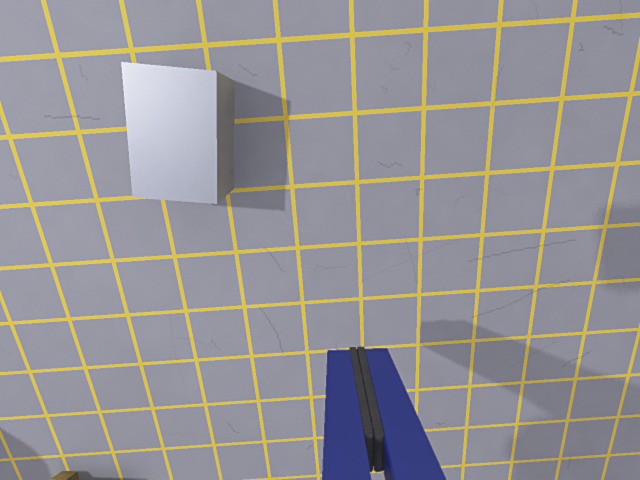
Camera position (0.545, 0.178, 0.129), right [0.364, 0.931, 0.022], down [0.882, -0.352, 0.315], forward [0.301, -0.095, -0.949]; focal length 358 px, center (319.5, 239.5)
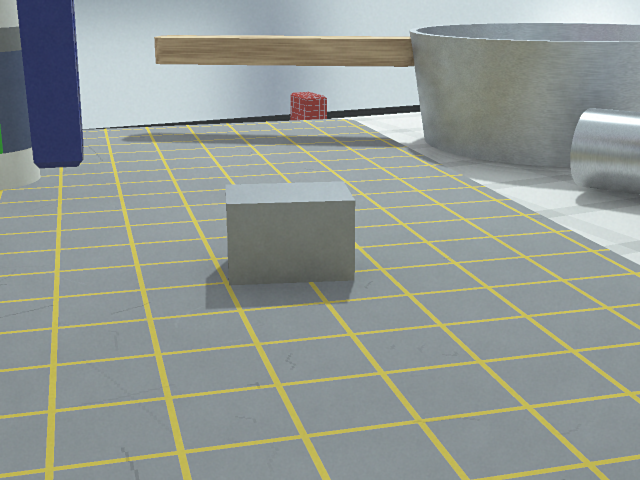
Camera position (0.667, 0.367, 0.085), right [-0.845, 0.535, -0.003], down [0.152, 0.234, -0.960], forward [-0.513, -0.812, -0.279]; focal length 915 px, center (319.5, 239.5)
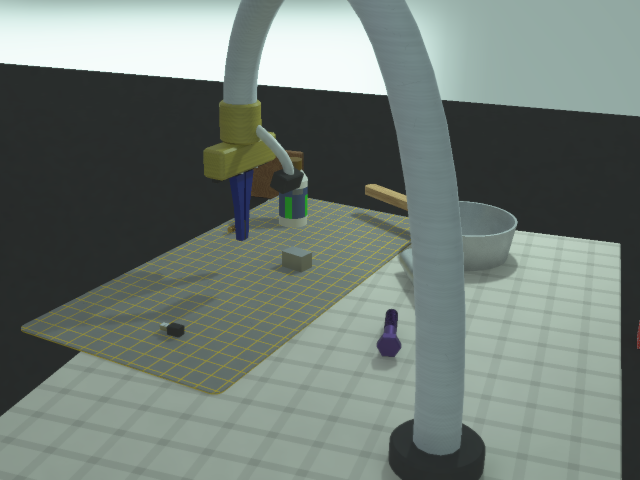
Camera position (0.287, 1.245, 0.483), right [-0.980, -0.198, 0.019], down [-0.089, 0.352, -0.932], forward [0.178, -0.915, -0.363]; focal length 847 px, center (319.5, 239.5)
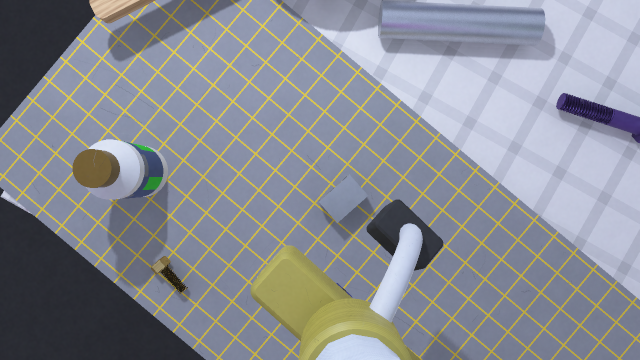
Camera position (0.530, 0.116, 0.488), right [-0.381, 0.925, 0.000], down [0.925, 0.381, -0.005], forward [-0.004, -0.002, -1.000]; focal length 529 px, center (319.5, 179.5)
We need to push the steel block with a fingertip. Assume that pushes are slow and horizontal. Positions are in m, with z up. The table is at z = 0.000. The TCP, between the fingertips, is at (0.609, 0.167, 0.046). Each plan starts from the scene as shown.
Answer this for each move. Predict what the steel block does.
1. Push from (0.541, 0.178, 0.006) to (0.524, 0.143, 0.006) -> It slides, and turns counterclockwise by about 50° (seen from above).
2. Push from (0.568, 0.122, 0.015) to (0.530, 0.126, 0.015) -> It slides, and turns clockwise by about 30° (seen from above).
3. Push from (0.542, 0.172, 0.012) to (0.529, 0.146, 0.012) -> It slides, and turns counterclockwise by about 25° (seen from above).
